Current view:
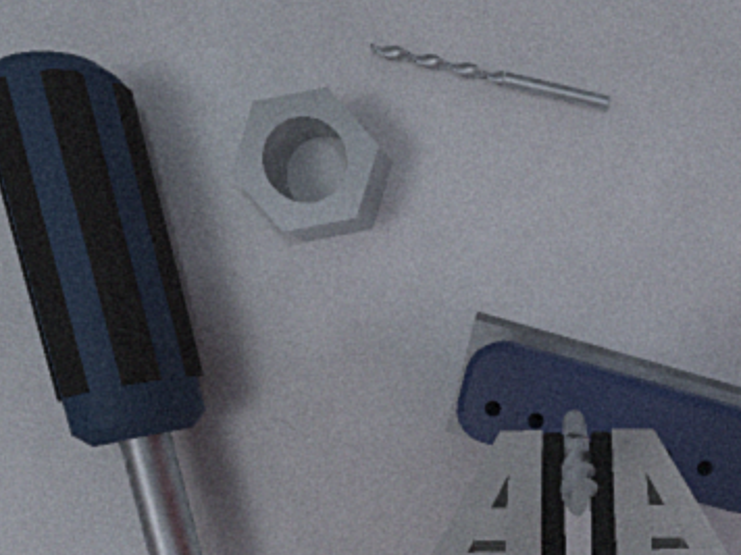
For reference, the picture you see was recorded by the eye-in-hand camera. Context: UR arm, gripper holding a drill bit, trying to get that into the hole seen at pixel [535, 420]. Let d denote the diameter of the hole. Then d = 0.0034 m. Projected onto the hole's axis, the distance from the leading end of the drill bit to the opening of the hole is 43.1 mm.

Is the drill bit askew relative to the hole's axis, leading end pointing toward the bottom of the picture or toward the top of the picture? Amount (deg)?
Down, 1 degree
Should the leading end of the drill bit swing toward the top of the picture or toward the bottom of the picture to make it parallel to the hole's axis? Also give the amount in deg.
Up, 1 degree
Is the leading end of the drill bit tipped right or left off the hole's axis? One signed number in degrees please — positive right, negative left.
-1
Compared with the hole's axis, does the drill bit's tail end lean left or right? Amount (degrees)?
Right, 1 degree
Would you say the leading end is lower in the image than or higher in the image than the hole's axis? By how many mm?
Higher, 6.3 mm
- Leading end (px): (573, 420)
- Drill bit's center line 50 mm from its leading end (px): (580, 495)
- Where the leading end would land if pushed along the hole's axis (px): (574, 390)
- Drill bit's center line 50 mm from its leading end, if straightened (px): (573, 508)
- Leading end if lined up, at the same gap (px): (521, 462)
